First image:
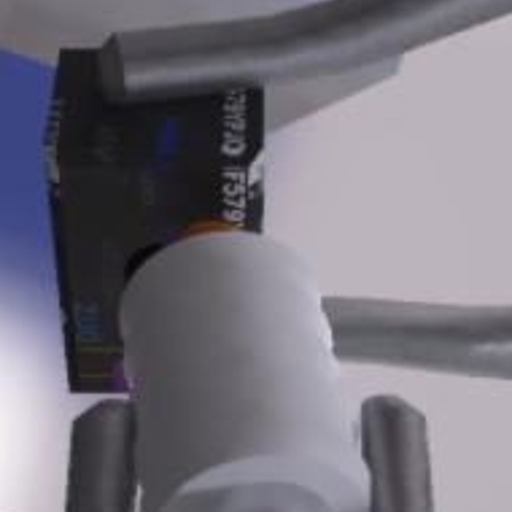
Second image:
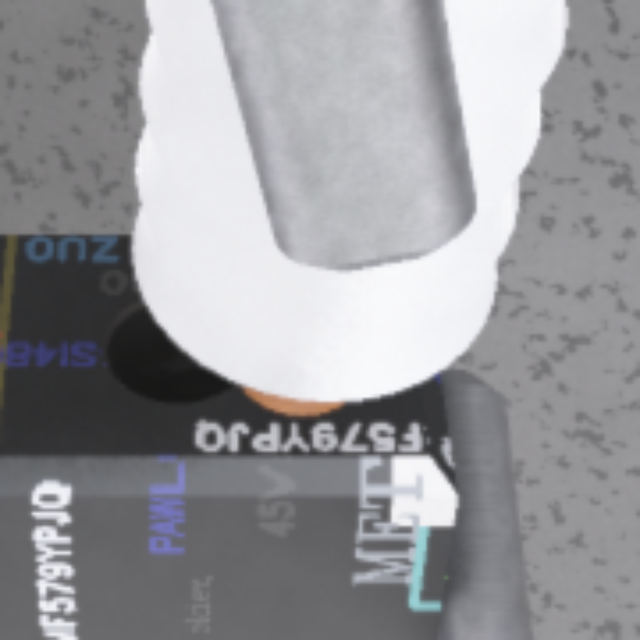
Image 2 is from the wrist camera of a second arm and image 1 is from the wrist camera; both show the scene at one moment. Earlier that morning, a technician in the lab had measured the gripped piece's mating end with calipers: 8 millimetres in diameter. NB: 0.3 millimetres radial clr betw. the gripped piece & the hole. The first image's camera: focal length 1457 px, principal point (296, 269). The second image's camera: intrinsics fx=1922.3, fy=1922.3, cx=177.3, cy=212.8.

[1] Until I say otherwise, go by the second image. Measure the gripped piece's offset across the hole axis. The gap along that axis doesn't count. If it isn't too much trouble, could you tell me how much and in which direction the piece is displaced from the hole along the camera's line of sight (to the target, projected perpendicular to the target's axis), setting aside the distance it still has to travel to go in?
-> 4.5 mm toward the camera
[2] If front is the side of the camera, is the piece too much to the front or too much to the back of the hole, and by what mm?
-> Too much to the front, 4.5 mm.
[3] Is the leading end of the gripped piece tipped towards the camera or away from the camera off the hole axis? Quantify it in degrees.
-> away, 7°
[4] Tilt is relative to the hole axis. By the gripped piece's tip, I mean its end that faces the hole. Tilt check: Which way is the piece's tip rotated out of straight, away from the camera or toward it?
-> The tip is rotated 7° away from the camera.
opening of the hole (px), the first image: (165, 276)
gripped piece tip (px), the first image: (209, 251)
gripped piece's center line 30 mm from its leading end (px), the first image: (249, 469)
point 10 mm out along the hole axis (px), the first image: (160, 343)
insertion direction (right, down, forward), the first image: [-0.02, -0.66, 0.75]
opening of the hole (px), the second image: (178, 346)
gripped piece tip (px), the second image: (298, 359)
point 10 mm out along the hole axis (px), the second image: (178, 221)
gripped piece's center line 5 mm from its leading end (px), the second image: (306, 304)
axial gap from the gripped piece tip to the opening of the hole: 3.9 mm
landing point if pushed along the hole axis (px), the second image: (295, 406)
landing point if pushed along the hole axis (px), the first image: (210, 227)
